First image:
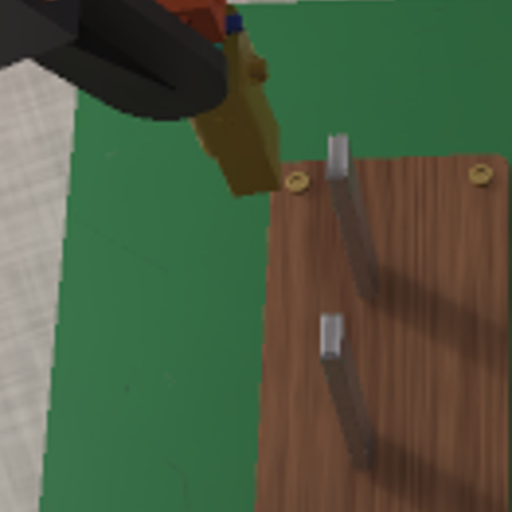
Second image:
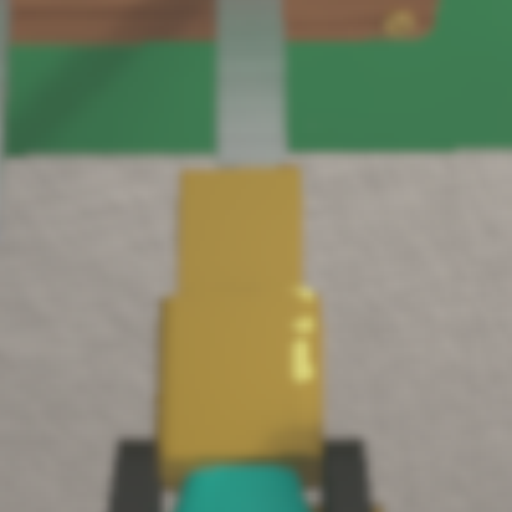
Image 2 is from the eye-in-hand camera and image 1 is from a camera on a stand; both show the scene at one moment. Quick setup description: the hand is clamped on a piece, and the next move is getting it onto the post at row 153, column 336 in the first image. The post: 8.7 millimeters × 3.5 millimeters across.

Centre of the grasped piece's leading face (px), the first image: (256, 161)
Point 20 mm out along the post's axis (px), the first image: (321, 92)
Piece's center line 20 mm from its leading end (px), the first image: (229, 101)
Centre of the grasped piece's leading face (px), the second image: (242, 186)
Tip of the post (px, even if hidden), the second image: (252, 237)
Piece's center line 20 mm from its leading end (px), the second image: (241, 340)
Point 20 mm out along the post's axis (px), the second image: (254, 386)
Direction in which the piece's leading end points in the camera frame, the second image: [0.00, -0.93, 0.37]
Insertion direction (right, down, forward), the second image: [-0.01, -0.95, 0.31]
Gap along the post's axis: 0 mm
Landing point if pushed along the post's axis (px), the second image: (242, 182)
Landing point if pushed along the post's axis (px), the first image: (256, 162)
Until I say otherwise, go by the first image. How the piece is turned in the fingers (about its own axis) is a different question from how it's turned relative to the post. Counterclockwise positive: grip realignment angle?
-5°
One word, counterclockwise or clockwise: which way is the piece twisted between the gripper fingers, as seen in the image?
counterclockwise
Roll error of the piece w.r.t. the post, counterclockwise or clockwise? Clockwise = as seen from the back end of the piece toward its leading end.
Counterclockwise
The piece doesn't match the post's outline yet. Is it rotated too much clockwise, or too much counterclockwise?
It's rotated too much counterclockwise.
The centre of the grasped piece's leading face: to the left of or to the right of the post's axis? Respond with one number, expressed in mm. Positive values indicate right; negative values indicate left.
-14
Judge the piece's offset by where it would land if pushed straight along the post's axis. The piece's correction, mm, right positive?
14 mm
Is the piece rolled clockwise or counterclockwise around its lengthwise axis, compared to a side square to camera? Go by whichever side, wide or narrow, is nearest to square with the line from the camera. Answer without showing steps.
Clockwise
